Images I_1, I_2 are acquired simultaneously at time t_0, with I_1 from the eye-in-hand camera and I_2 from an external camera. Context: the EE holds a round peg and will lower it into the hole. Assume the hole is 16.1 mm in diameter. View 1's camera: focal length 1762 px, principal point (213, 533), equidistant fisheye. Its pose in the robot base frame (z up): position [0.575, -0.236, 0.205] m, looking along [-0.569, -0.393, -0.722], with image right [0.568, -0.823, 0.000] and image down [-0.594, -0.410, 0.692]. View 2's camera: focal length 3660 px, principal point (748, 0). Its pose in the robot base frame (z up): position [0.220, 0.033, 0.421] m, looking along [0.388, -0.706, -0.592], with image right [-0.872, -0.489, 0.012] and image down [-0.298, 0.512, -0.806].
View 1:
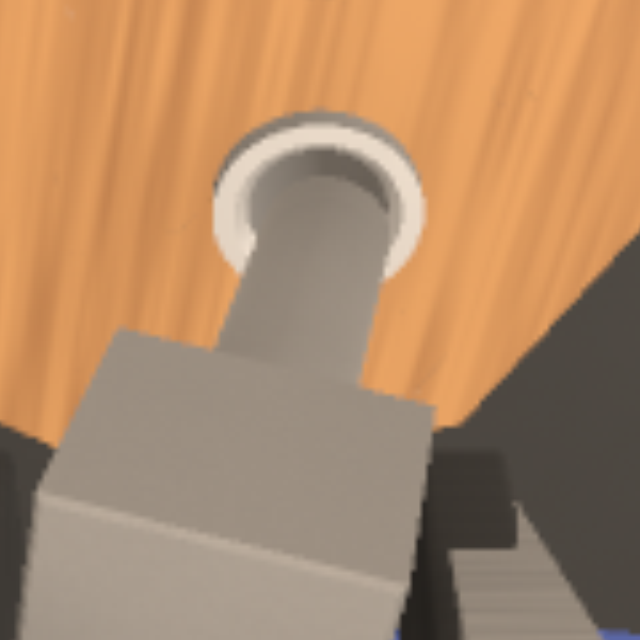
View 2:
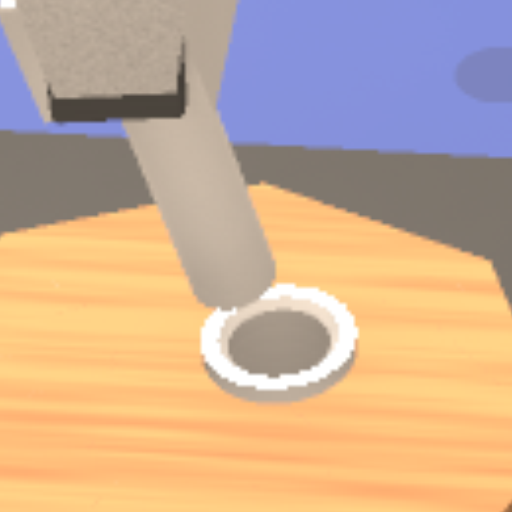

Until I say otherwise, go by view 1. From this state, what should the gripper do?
Swing the round peg's tail end 9° right and 11° to the far side, pivoting on its leading end. Move the round peg 5.8 mm to the far side. Then push it straight in.
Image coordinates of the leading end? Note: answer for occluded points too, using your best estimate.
(327, 231)
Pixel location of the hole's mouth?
(318, 216)
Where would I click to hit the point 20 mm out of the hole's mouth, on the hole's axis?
(327, 322)
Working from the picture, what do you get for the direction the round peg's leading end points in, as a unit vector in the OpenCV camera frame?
[0.18, -0.55, 0.82]
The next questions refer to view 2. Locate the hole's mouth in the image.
(278, 336)
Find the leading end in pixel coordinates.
(235, 280)
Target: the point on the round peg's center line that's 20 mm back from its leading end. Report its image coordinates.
(202, 198)
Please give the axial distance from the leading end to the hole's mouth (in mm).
11.8 mm
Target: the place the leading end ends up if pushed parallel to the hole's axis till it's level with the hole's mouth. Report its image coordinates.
(240, 337)
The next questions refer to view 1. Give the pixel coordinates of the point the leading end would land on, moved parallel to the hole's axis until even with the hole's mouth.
(322, 172)
